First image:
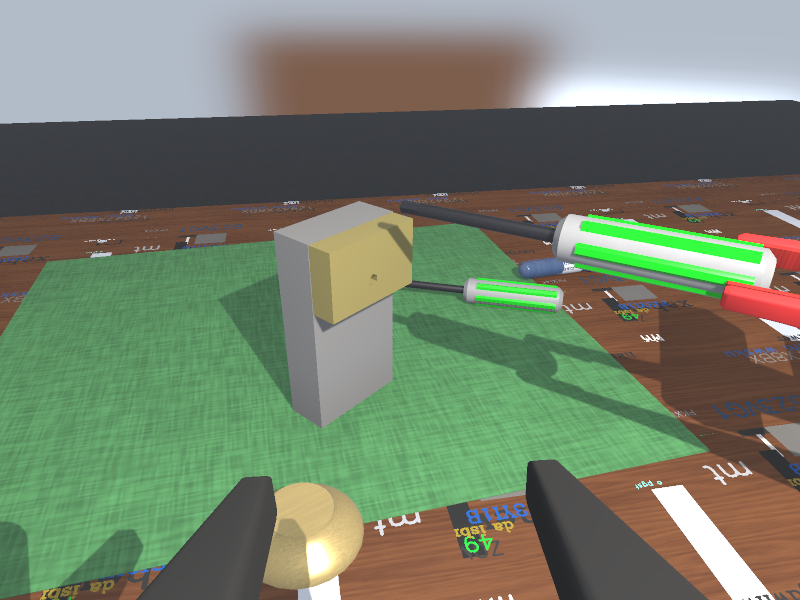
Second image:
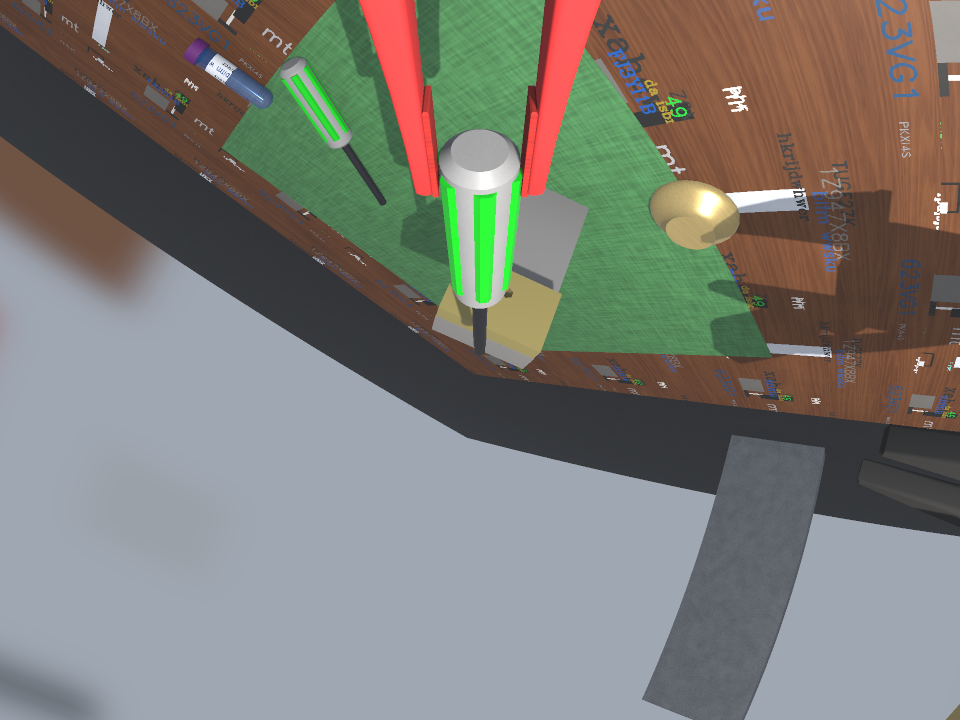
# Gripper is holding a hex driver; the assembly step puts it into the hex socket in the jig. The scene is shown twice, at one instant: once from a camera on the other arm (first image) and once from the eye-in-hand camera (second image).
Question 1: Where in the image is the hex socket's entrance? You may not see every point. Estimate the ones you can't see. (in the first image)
[373, 279]
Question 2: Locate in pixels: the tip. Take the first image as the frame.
[402, 206]
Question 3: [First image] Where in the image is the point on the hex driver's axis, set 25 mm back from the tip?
[450, 215]
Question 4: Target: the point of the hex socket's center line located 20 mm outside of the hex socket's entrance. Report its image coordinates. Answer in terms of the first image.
[402, 291]
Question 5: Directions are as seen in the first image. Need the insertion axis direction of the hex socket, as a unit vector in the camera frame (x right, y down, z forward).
[-0.76, -0.33, 0.56]
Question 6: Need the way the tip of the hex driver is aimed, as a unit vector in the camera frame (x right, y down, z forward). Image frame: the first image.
[-0.86, -0.25, 0.44]
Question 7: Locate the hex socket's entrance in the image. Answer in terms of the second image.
[507, 292]
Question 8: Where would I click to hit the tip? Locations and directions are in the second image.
[479, 350]
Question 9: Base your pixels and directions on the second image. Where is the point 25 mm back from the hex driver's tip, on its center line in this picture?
[479, 333]
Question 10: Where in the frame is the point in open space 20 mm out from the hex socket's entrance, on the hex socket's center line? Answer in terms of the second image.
[516, 279]
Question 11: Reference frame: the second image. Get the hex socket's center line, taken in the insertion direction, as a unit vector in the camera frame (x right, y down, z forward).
[-0.17, 0.23, 0.96]
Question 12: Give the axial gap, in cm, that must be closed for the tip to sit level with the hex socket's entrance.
1.65 cm
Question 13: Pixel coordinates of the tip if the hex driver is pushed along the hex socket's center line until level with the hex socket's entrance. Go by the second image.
[474, 358]
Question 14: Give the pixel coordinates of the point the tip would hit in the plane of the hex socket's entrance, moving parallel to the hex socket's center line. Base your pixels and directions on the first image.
[376, 198]
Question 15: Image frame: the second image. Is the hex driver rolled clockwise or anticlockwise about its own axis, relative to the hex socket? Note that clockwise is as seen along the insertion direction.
Anticlockwise
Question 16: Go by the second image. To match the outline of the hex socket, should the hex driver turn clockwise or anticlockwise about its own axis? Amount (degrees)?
22 deg clockwise
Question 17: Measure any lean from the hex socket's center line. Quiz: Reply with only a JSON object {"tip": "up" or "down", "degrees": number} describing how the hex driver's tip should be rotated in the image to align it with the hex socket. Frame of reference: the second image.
{"tip": "up", "degrees": 4}
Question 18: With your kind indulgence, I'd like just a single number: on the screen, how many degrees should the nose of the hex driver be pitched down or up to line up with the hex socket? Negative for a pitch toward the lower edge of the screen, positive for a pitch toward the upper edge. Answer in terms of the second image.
+4°
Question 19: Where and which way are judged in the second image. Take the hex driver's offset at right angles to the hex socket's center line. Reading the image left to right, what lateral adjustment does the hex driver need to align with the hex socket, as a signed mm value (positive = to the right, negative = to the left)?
+18.8 mm
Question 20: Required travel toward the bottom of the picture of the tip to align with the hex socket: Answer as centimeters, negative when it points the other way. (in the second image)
-3.88
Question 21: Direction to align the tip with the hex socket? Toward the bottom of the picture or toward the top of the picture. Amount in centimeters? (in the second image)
3.88 cm up
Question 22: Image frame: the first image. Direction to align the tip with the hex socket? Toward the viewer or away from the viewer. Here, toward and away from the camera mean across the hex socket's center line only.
Away
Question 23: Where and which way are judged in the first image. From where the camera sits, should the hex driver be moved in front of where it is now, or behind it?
behind
